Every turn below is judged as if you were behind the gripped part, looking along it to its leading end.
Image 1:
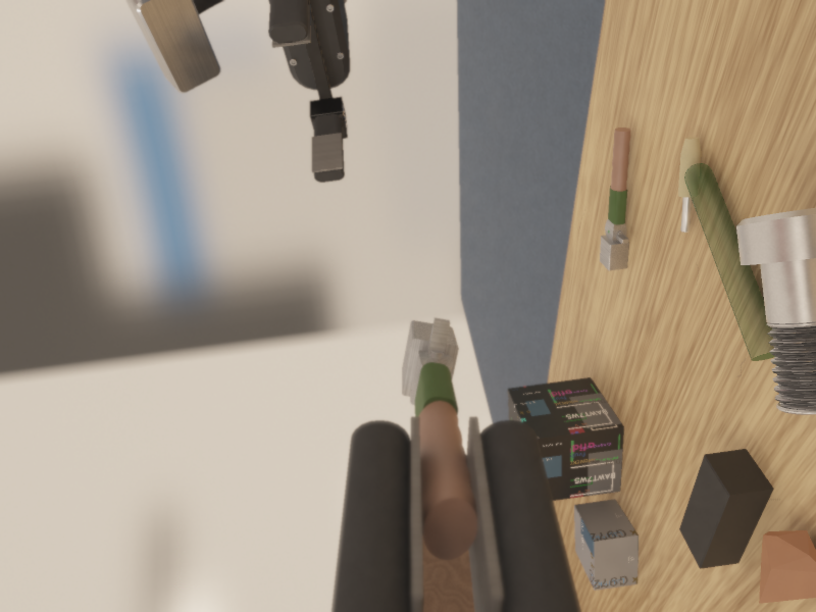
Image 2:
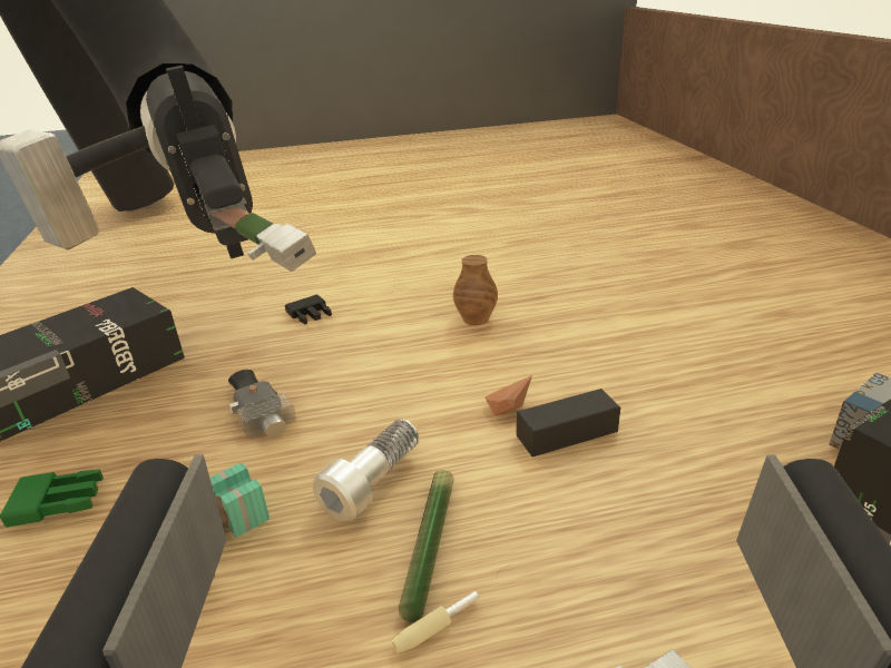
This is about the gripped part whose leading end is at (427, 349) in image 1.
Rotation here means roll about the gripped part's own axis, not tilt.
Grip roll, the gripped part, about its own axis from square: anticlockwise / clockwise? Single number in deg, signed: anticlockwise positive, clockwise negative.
-10
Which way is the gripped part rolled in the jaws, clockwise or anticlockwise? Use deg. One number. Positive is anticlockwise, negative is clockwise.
-10
